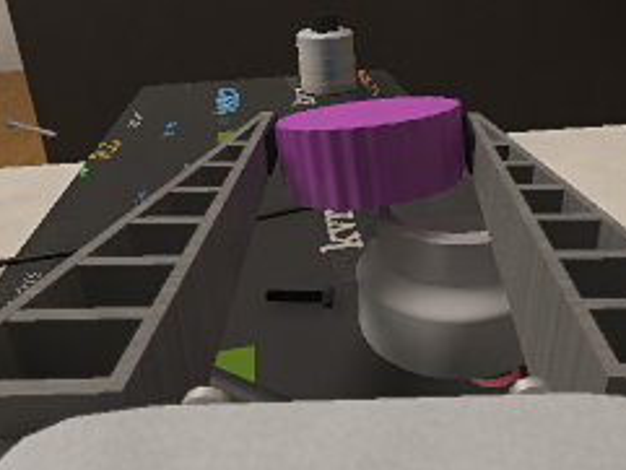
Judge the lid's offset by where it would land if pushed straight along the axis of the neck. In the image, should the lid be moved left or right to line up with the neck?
Right
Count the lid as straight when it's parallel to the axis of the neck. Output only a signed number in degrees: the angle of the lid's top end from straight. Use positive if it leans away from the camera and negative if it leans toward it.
8
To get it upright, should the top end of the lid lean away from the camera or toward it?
toward
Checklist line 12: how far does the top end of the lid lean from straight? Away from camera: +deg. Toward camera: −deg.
8°
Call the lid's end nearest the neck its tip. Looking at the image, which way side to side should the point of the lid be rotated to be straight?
Left
